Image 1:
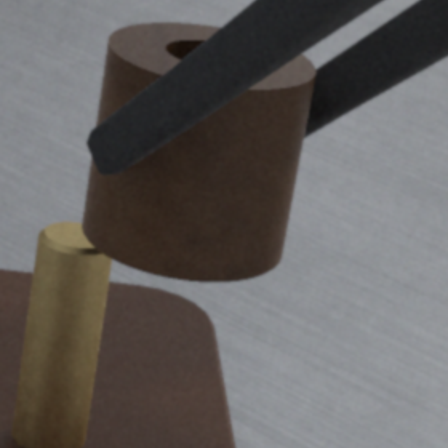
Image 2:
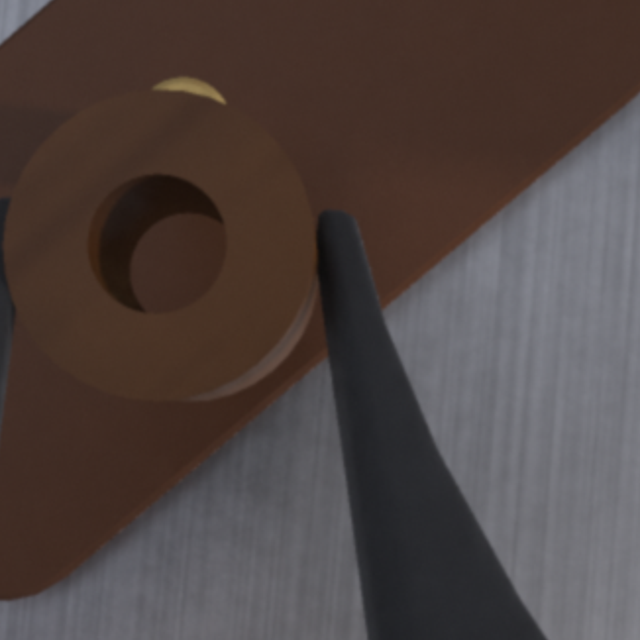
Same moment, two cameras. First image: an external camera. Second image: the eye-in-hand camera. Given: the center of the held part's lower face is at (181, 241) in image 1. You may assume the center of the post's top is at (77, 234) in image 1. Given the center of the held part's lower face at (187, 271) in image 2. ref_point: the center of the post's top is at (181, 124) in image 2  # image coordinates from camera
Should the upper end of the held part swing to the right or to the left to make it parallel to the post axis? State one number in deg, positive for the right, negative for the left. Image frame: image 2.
0.0
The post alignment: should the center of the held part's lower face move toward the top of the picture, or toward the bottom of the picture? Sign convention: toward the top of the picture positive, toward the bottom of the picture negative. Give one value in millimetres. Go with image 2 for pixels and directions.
12.6
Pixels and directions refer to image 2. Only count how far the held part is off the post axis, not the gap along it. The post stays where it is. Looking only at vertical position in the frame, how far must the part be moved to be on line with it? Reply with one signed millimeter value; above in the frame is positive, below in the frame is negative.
+12.6 mm
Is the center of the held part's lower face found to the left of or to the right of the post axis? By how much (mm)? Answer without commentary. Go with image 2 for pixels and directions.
Right, 0.9 mm
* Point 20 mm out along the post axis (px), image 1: (102, 55)
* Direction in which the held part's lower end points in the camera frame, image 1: [-0.13, 0.93, 0.36]
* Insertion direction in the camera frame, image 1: [-0.13, 0.93, 0.36]
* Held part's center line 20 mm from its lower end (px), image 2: (156, 243)
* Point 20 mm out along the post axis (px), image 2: (150, 69)
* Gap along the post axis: 3.6 mm
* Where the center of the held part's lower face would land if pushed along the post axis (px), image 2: (192, 275)
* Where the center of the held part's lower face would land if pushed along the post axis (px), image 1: (176, 273)
